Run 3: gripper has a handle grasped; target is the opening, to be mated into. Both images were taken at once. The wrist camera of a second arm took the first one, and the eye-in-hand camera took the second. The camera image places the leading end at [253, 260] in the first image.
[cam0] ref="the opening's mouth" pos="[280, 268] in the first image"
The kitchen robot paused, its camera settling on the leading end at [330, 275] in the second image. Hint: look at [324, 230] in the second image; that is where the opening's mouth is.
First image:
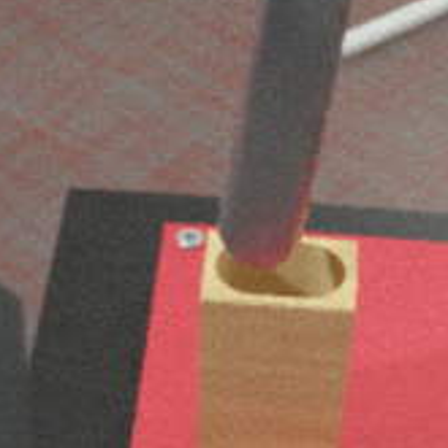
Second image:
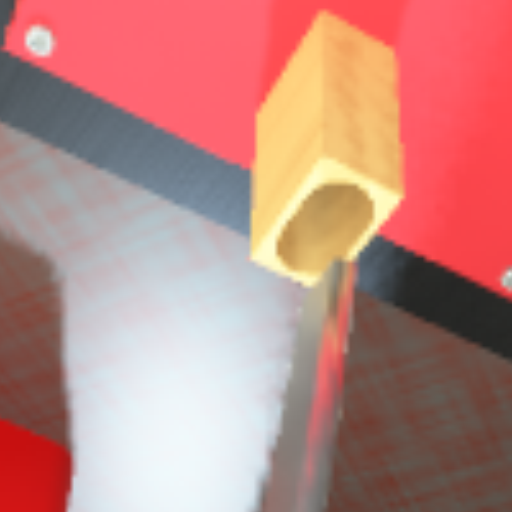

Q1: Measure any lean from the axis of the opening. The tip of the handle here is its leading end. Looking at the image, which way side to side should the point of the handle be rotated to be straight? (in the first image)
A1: Right

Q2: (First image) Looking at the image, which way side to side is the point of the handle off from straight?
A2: Left

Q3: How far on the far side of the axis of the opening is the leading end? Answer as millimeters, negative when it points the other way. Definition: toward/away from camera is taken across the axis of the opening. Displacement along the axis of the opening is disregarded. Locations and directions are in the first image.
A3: -4

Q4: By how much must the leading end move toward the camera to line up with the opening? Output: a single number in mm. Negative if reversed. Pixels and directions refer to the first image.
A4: -4

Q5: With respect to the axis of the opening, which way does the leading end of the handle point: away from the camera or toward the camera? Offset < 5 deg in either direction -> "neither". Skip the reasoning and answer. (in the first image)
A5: Toward

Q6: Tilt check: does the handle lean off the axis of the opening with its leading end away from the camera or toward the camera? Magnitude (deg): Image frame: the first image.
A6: Toward, 10 deg

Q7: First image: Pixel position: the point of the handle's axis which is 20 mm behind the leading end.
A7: [276, 144]

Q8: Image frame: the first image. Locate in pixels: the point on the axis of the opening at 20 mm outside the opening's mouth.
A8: [287, 167]

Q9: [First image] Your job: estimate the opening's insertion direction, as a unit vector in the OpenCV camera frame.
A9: [0.01, 0.66, 0.75]

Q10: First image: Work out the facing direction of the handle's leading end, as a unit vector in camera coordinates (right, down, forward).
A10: [-0.12, 0.76, 0.63]

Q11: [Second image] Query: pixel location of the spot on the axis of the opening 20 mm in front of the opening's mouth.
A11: [324, 313]

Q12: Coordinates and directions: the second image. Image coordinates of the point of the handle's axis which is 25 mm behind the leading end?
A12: [317, 360]

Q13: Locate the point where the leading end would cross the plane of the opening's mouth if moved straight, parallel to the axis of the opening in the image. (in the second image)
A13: [330, 256]

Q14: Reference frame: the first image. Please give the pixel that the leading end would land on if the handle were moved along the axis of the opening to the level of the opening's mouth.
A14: [252, 284]
